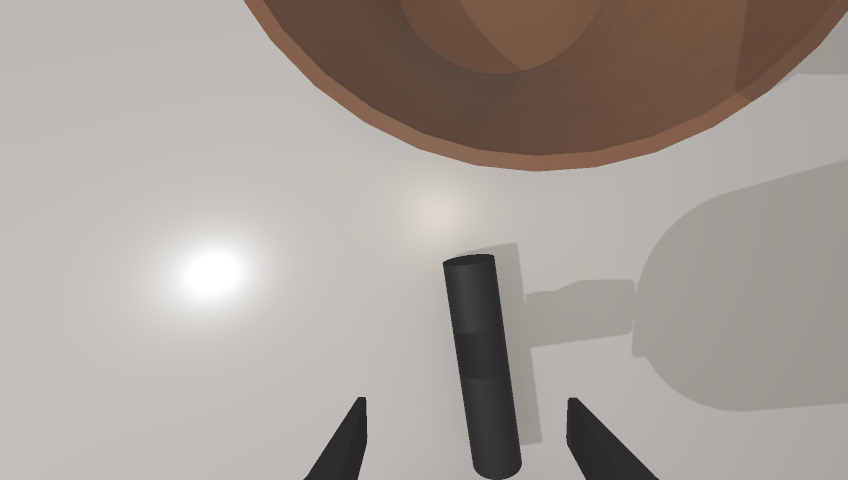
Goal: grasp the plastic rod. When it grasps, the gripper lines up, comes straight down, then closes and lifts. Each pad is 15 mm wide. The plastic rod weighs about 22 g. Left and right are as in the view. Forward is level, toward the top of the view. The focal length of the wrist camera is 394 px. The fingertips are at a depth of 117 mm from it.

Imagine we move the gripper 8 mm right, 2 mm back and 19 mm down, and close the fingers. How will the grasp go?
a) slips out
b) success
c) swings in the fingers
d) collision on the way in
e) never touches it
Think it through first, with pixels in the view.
Open fingertips: (400, 392) and (571, 392)
Their height above the table: 26 mm
Way in: clear.
Between the pads: nothing. They close 7 mm short of it.
Answer: e

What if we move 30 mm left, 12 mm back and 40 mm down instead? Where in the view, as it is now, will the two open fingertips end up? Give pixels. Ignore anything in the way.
(310, 387) and (456, 387)

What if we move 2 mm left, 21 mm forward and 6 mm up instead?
(356, 357) and (571, 358)

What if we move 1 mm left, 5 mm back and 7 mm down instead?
(369, 421) and (556, 421)

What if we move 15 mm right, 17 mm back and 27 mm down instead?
(420, 421) and (581, 421)

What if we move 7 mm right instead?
(391, 419) and (592, 419)

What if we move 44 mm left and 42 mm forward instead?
(210, 281) and (417, 280)

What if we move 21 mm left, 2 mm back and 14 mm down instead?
(312, 398) and (489, 398)
